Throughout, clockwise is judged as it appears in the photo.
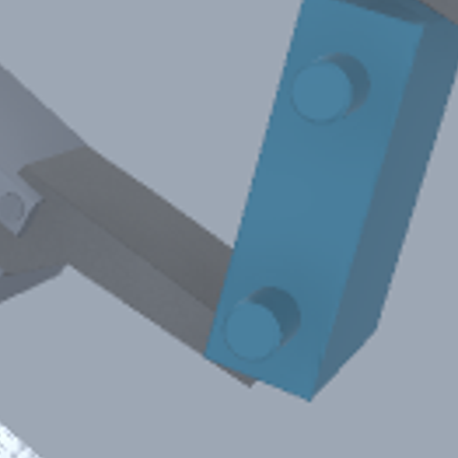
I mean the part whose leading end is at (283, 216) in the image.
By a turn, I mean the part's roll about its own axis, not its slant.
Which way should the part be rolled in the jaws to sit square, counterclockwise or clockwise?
clockwise
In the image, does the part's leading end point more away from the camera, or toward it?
toward
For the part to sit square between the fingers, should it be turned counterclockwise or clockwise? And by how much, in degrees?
clockwise, 15°
